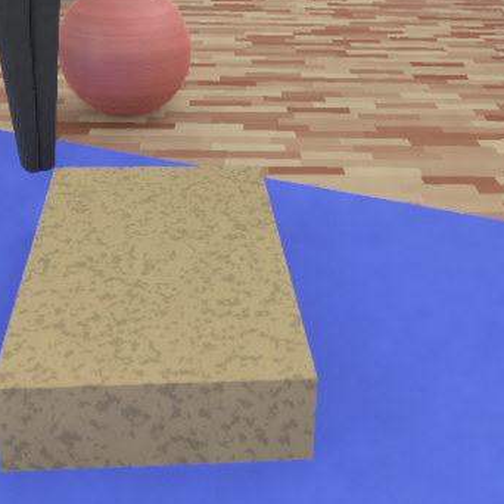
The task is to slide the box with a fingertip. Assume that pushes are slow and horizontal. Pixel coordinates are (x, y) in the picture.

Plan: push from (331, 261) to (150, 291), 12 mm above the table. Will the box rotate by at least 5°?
No

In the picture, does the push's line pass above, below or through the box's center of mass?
Through it

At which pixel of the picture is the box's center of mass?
(158, 285)

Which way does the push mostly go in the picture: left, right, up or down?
left
